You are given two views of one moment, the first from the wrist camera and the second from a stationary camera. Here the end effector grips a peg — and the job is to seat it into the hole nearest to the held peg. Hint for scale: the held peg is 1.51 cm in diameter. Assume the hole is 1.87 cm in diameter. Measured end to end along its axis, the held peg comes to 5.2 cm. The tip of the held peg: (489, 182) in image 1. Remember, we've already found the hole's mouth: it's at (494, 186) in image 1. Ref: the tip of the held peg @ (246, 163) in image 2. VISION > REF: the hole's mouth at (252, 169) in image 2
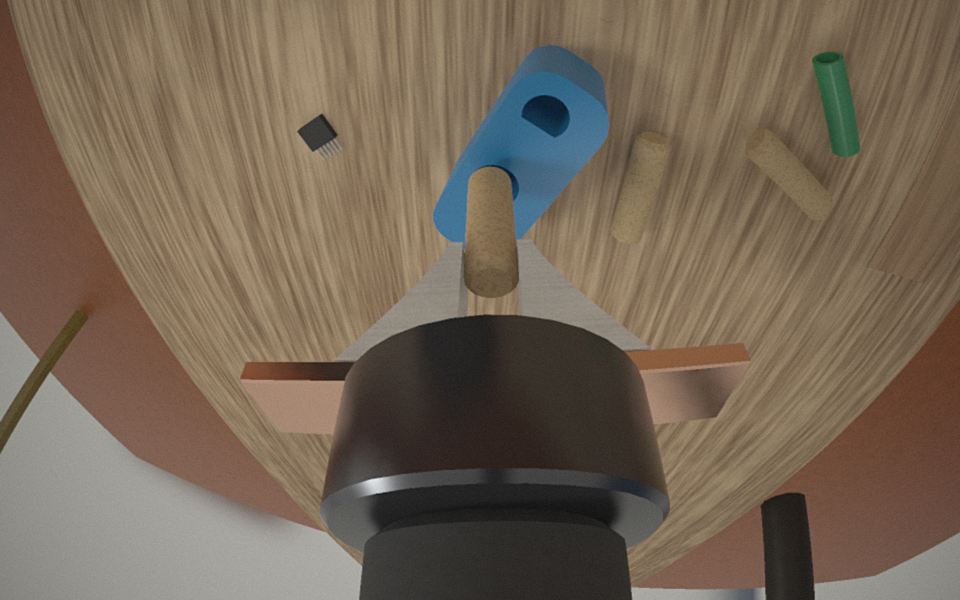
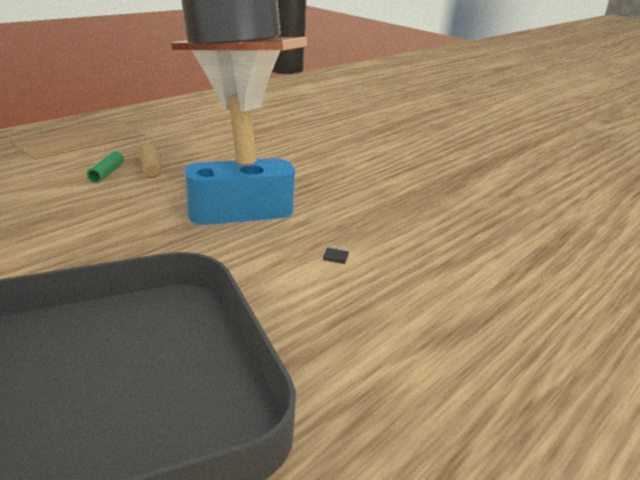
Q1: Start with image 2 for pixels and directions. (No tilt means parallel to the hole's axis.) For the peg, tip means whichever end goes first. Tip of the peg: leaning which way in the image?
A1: Right
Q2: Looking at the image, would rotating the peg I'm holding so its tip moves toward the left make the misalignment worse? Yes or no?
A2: No
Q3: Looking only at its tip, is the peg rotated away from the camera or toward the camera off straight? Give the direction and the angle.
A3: Toward the camera, 8°
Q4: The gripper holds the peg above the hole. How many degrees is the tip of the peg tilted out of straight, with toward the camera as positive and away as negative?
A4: +8°
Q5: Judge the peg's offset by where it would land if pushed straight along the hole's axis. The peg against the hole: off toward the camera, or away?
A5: toward the camera
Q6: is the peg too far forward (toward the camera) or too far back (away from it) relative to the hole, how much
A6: too far forward, 4 mm
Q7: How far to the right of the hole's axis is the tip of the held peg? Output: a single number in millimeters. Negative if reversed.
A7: -4
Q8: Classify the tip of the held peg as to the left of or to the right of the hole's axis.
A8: Left
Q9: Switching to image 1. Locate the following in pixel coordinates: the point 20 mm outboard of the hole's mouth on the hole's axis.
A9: (484, 217)
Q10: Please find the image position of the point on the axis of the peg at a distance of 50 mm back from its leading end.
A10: (491, 278)
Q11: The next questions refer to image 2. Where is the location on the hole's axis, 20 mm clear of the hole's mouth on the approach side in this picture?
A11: (252, 145)
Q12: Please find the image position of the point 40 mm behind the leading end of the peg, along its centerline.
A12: (240, 110)
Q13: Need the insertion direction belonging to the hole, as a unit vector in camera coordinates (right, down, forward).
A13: [-0.07, 0.87, 0.49]
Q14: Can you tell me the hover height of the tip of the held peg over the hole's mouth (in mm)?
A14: 7 mm
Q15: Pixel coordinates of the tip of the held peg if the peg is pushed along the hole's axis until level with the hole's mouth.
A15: (246, 172)
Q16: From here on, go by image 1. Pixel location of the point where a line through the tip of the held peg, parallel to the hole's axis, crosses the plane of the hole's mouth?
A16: (493, 173)
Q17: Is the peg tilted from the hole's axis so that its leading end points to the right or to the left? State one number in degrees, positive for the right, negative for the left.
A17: -10
